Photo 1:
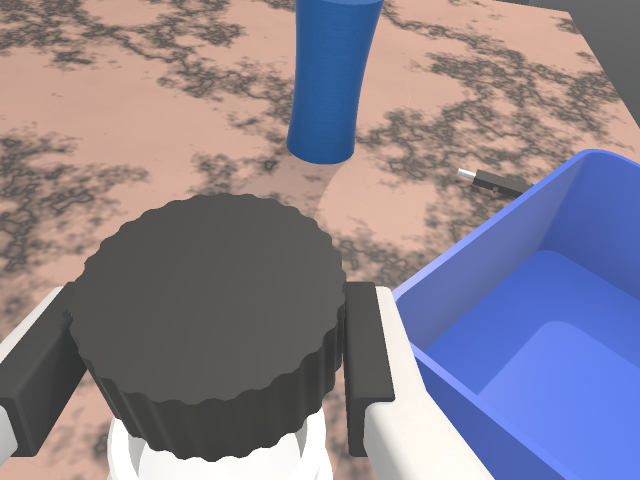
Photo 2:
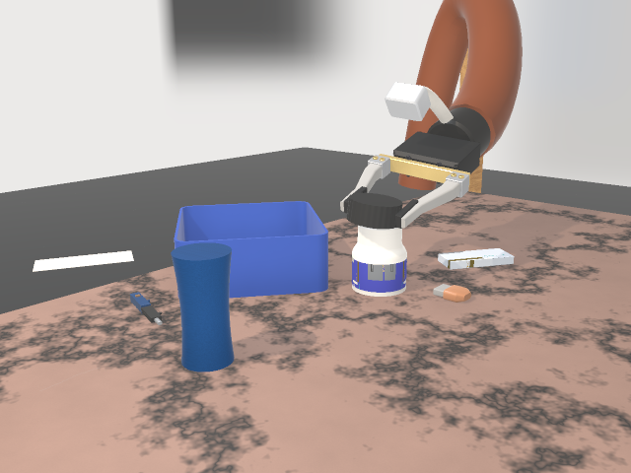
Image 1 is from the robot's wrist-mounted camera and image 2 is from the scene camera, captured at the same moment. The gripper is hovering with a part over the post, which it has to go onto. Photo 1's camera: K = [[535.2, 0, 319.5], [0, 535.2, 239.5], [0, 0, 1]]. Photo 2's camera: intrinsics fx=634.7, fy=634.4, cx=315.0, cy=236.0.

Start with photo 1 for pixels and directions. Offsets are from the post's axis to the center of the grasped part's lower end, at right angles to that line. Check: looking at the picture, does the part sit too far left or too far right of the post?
Too far right
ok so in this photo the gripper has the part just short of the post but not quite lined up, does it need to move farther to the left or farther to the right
farther to the left
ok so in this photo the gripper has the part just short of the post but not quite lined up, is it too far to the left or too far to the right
too far to the right
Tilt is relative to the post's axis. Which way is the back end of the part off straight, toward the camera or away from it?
Toward the camera, by 2°.
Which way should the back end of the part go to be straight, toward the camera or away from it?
Away from the camera, by 2°.
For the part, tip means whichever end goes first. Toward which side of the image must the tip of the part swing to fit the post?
Left
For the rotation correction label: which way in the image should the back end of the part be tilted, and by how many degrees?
Right, 6°
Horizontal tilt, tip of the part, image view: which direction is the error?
Right
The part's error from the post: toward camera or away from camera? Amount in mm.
Away from camera, 15 mm.
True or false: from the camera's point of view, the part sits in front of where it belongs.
False
